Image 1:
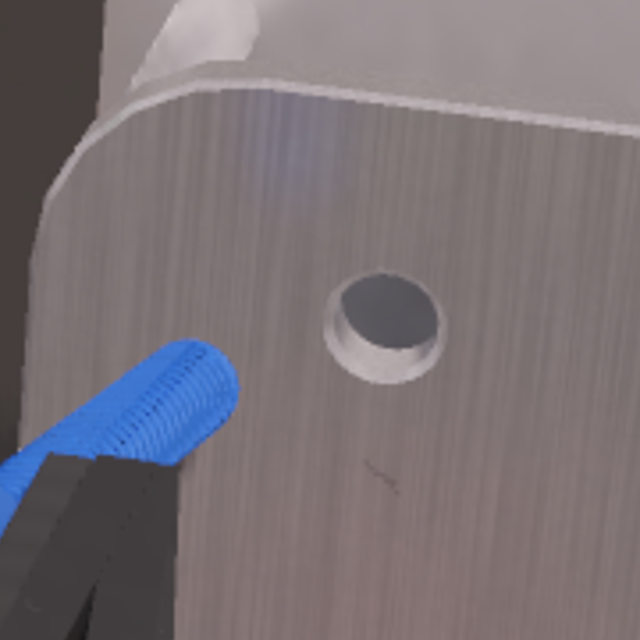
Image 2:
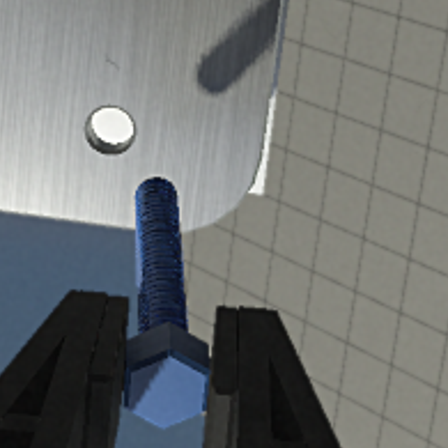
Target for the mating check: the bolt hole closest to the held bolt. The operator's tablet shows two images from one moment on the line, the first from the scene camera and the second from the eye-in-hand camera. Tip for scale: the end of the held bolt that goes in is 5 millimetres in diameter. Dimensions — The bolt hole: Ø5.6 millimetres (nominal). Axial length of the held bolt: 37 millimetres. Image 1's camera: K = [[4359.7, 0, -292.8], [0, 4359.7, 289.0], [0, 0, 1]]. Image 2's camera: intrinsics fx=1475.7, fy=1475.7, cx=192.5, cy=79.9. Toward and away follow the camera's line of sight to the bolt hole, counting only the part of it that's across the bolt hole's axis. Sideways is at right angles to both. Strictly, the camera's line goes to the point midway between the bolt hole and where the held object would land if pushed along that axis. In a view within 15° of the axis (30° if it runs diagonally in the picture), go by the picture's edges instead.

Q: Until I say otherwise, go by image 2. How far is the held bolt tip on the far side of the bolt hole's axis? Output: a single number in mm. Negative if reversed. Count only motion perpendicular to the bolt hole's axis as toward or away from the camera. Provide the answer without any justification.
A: 0.2
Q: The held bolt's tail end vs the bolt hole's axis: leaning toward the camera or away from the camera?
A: away
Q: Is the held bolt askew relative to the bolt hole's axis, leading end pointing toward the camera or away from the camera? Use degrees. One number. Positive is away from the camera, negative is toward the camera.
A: -6
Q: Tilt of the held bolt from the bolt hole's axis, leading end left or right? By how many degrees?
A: left, 10 deg
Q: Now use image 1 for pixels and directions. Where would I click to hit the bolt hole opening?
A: [384, 326]
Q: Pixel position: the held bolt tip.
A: [193, 385]
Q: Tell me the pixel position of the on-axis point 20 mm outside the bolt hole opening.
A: [326, 484]
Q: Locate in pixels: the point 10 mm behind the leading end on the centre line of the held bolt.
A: [129, 434]
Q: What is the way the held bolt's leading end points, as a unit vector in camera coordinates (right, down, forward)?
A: [0.41, -0.21, 0.89]
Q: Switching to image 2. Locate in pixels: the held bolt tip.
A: [156, 194]
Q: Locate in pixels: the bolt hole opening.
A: [110, 130]
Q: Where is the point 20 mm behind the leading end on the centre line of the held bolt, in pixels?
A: [161, 289]
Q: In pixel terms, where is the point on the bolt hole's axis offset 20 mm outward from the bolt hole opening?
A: [86, 182]
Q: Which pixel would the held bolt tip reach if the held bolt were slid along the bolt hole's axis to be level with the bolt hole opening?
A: [168, 153]
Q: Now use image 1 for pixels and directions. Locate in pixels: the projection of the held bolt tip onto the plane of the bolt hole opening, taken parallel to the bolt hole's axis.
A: [245, 271]
